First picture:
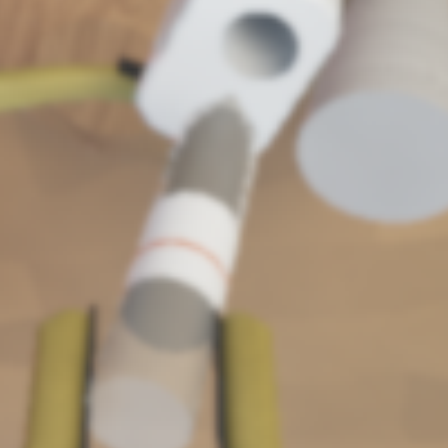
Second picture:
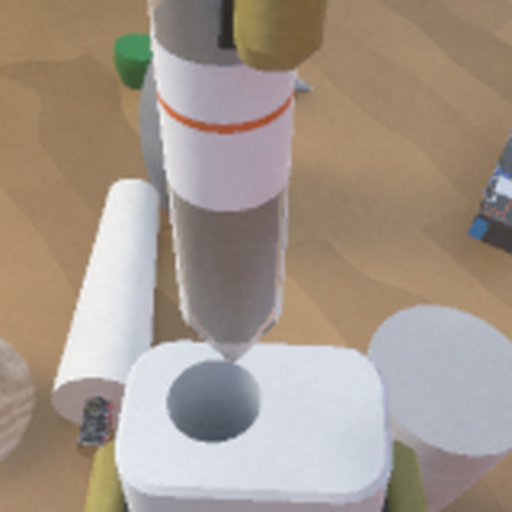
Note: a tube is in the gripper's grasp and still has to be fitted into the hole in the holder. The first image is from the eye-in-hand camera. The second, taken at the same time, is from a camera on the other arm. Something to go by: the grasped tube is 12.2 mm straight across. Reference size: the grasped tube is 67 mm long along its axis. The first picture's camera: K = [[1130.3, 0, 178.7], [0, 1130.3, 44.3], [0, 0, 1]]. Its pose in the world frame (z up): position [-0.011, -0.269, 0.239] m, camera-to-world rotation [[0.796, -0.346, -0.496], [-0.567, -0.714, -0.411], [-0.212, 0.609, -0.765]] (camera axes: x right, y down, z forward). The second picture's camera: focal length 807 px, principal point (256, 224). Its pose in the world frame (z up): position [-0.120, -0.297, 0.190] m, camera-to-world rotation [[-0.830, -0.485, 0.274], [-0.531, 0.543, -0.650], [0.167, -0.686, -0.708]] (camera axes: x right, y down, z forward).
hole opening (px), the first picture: (259, 46)
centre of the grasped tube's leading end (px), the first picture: (230, 102)
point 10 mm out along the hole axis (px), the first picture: (254, 75)
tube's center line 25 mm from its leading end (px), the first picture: (203, 193)
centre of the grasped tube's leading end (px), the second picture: (233, 351)
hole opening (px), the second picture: (214, 399)
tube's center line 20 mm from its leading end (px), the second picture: (230, 253)
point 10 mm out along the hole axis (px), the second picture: (211, 360)
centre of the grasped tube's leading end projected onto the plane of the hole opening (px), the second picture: (236, 412)
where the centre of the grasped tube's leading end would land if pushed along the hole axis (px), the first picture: (240, 55)
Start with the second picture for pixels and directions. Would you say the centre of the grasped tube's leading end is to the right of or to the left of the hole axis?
right
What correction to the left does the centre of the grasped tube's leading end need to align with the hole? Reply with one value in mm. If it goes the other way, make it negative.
3.0
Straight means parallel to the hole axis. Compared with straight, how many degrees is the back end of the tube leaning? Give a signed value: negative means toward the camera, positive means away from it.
-2°
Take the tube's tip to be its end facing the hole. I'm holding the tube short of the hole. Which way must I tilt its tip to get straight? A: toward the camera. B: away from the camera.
A
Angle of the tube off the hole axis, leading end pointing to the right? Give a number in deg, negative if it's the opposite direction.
-1
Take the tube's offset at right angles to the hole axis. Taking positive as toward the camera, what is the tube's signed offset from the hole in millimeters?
+2.5 mm
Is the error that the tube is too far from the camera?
No
